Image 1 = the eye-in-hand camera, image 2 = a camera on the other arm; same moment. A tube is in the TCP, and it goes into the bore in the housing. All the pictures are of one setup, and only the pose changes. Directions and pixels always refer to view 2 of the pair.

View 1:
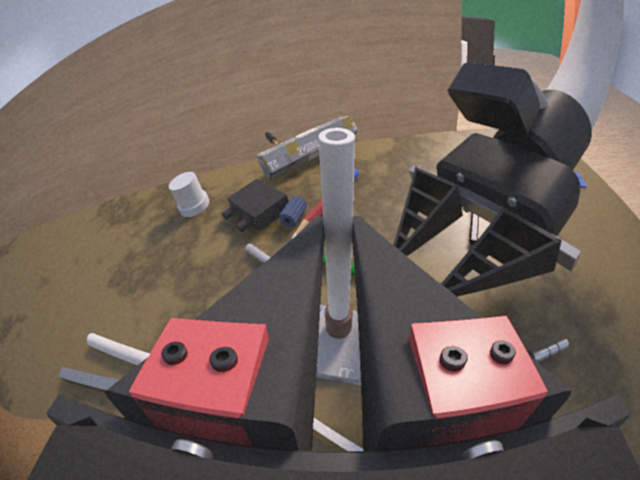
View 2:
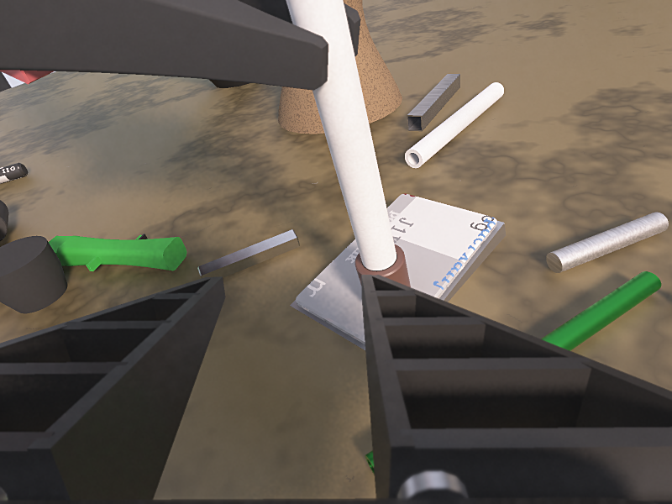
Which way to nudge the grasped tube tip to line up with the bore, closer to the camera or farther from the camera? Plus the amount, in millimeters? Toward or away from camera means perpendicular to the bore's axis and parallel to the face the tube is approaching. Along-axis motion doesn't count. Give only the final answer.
0 mm
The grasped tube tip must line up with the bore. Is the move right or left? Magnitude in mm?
0 mm
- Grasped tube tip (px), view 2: x=379, y=258

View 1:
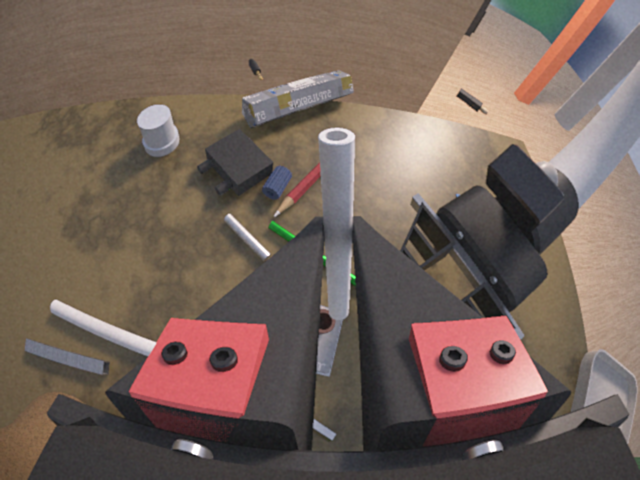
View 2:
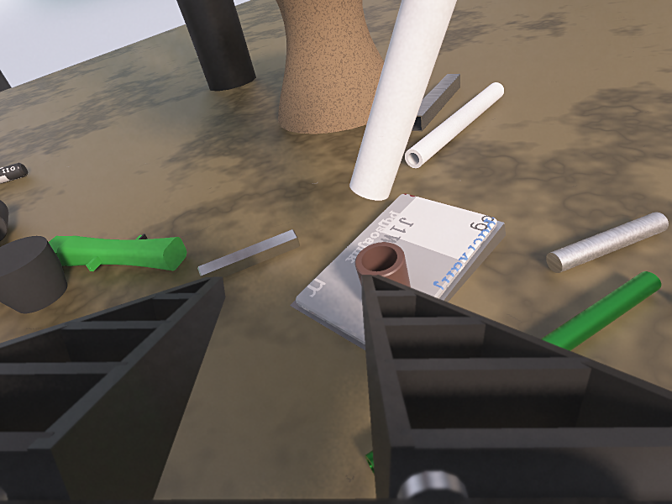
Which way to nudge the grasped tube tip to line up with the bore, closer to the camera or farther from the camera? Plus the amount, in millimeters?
1 mm farther
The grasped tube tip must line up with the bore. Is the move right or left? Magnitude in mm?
2 mm left
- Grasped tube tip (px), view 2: x=369, y=189

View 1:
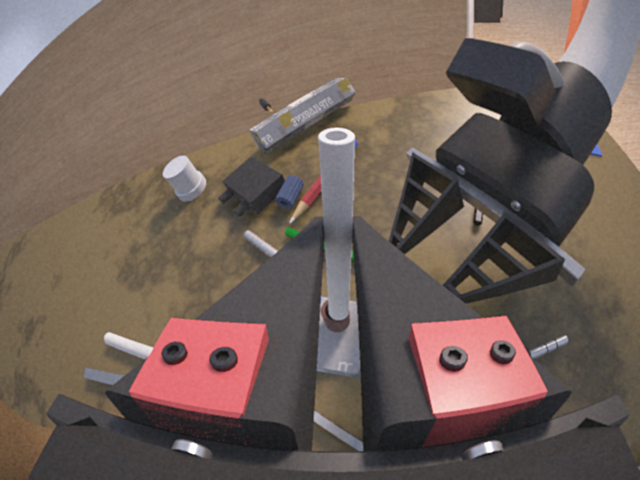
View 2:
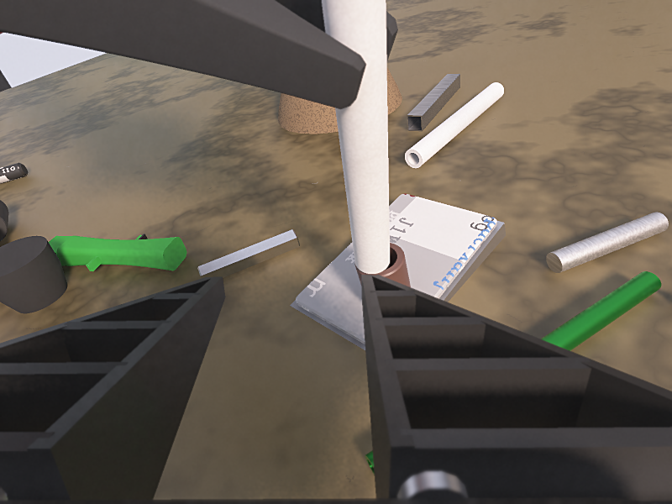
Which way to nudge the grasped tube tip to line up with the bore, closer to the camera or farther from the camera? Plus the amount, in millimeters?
1 mm farther
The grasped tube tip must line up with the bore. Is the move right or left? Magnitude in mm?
2 mm right
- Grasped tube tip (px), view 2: x=372, y=259

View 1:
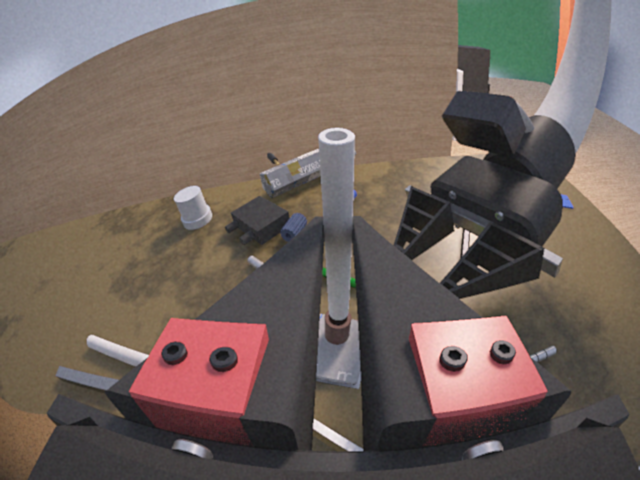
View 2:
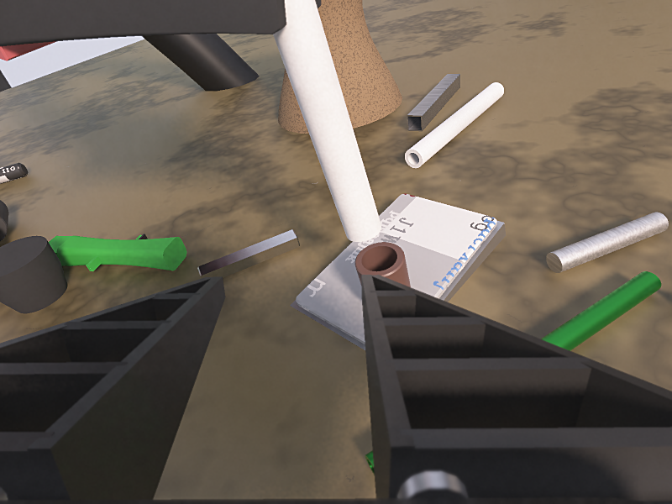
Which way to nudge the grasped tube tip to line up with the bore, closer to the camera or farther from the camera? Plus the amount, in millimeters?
2 mm closer
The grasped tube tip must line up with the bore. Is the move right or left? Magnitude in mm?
2 mm right
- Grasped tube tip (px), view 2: x=363, y=230

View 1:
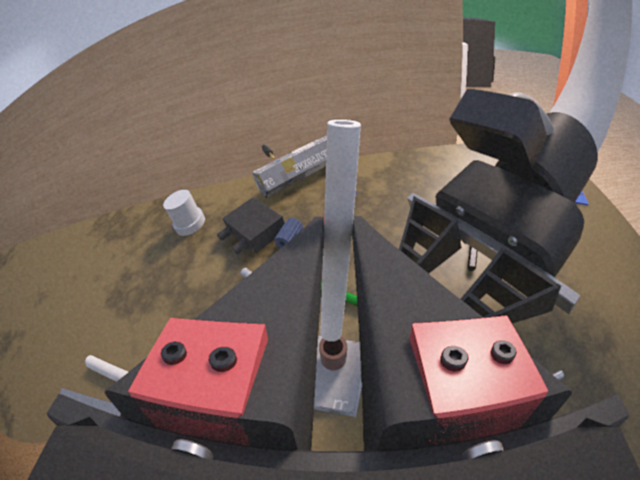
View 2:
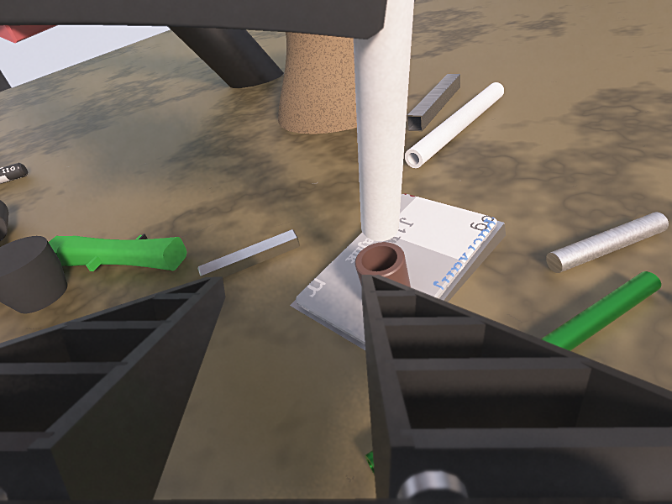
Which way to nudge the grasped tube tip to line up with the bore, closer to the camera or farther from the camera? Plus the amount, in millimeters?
1 mm farther
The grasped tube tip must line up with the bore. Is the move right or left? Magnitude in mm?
2 mm left
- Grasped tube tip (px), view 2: x=379, y=226
